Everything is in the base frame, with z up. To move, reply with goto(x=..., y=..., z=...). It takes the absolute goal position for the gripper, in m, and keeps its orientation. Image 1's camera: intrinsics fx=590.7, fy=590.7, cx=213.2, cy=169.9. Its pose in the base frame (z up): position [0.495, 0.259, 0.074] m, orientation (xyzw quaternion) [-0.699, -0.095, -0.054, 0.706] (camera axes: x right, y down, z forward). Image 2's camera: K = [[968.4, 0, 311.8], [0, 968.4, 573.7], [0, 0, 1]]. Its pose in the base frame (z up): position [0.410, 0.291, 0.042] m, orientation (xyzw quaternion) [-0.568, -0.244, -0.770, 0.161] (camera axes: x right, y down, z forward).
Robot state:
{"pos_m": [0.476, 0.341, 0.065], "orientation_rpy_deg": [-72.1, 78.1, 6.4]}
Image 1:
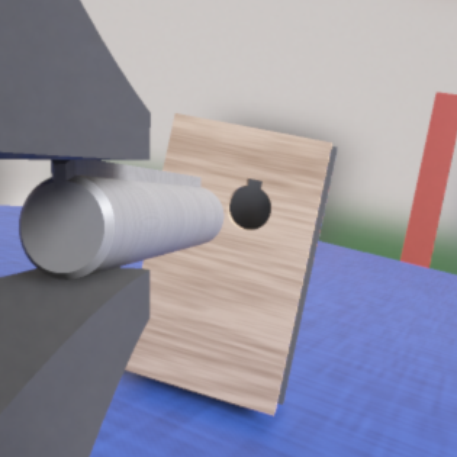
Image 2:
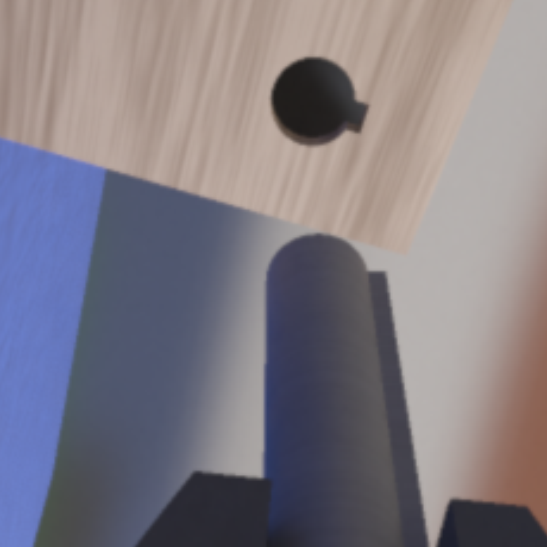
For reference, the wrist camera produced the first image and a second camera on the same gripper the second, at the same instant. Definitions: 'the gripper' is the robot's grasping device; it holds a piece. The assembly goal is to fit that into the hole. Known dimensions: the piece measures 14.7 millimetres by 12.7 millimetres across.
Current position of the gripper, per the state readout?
[0.476, 0.341, 0.065]
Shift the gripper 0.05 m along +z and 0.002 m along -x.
goto(x=0.474, y=0.341, z=0.115)
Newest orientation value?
[-72.1, 78.1, 6.4]
